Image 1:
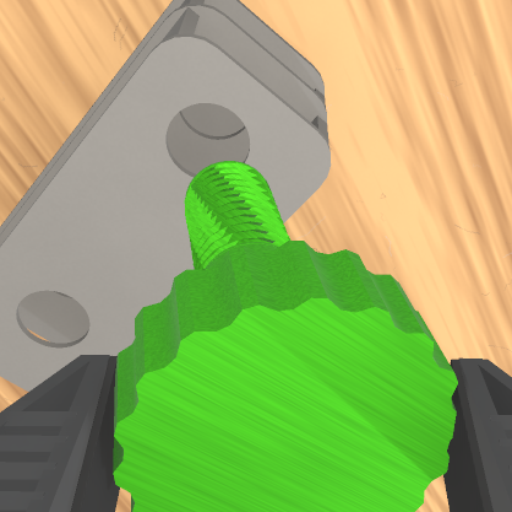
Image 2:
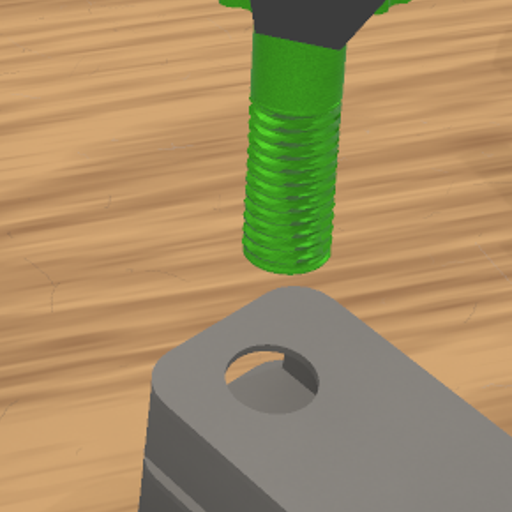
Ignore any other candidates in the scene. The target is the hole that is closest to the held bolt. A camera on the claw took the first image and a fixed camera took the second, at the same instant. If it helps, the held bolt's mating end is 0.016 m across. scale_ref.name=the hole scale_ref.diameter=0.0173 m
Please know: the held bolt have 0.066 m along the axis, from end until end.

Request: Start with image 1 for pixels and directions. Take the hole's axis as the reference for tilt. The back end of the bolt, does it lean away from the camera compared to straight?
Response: No
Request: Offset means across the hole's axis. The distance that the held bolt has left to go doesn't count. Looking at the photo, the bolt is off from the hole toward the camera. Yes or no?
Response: Yes
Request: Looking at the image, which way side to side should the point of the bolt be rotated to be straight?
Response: Right
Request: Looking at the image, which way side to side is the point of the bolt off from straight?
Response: Left
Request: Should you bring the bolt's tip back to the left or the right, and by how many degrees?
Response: The right, 9.1°
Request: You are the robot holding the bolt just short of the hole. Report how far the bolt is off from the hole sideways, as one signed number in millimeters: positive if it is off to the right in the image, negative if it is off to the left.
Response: +6 mm
